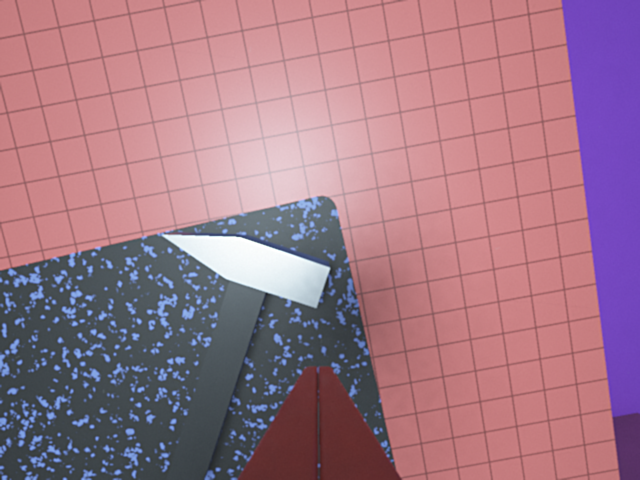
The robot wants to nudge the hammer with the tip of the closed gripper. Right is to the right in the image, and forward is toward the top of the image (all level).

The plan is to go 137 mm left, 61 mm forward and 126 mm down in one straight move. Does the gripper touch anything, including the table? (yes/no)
no
